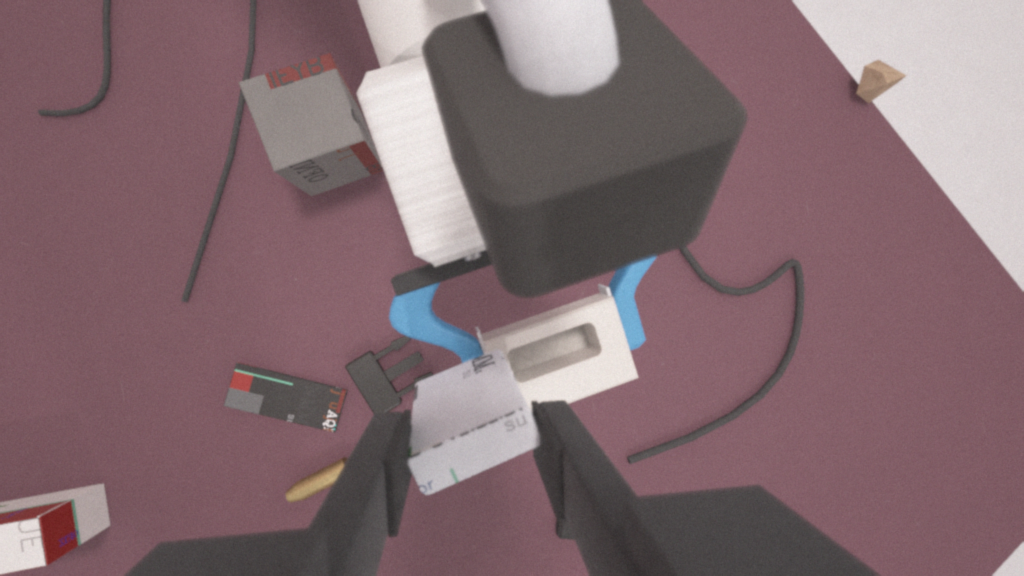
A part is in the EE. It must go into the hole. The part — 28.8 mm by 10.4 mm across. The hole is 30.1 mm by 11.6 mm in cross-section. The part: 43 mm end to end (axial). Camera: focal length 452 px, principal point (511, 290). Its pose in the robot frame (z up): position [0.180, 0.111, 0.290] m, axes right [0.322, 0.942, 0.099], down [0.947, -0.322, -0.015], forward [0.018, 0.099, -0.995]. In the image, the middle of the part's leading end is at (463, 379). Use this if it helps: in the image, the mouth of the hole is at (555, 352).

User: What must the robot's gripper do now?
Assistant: Tilt the part's rear end 4 degrees to the left and 7 degrees toward the top of the picture, pivoting on its leading end. Twist it 3 degrees clockwise, as seen from its rear end. Shift the part 0.0296 m to the right and 0.0074 m toward the top of the picture. Then slide it straight in.
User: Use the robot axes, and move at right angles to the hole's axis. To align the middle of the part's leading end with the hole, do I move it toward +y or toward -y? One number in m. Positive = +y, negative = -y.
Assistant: +0.0304
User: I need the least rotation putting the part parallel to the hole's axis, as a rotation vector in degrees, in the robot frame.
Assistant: [1, -8, 0]
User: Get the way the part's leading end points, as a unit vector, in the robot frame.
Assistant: [-0.20, -0.01, -0.98]
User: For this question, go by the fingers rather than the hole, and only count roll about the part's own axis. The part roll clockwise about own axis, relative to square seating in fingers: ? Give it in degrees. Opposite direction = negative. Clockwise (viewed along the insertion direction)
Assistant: -19
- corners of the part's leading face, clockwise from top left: (413, 383), (500, 347), (511, 376), (426, 412)
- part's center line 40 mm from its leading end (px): (475, 445)
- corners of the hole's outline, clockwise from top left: (505, 351), (592, 320), (603, 353), (516, 385)
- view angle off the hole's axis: 16 degrees
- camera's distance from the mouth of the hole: 14.8 cm
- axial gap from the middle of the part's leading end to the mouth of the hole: 0.0027 m
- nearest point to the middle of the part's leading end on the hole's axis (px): (556, 354)
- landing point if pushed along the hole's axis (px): (463, 377)
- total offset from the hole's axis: 0.0305 m
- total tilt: 8 degrees
